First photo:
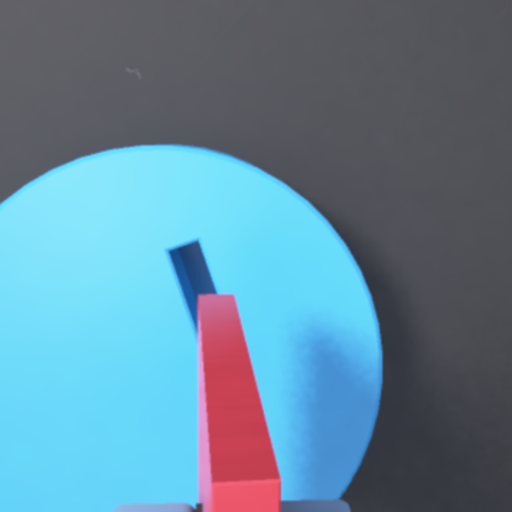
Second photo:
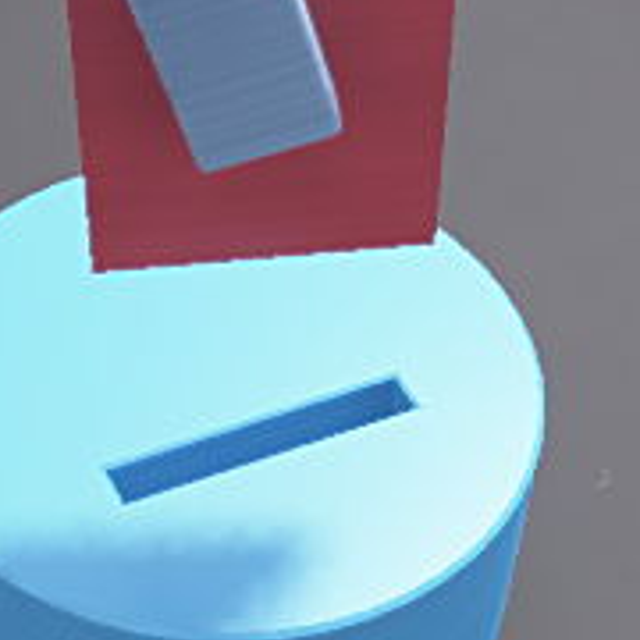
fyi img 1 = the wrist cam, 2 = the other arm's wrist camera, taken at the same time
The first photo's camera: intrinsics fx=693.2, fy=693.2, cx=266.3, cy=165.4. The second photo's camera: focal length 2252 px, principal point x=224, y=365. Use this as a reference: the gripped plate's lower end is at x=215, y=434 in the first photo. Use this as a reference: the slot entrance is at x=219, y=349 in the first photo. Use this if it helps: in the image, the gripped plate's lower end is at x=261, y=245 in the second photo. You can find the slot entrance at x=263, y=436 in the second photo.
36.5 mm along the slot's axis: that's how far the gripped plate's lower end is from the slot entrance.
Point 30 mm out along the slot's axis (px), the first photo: x=220, y=404
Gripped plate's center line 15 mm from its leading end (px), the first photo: x=220, y=489
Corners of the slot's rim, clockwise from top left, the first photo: x=167, y=251, x=198, y=240, x=270, y=445, x=240, y=456
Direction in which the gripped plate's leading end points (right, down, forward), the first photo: [-0.12, -0.10, 0.99]
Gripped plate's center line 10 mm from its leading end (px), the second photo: x=261, y=190
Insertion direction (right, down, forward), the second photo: [-0.04, 0.68, 0.73]
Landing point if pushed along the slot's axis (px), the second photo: x=247, y=433
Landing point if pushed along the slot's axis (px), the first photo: x=215, y=359

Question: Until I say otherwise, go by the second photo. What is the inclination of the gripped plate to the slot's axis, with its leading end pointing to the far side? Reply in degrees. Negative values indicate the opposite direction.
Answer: 3

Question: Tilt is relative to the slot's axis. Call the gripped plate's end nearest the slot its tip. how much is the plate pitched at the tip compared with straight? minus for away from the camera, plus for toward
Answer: -3°

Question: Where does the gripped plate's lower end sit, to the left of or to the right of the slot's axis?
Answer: Left

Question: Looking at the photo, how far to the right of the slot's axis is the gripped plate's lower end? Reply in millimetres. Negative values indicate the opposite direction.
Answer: -2.3

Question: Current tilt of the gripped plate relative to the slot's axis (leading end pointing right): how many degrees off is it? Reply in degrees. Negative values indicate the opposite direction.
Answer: 3

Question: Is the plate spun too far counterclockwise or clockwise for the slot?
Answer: Clockwise
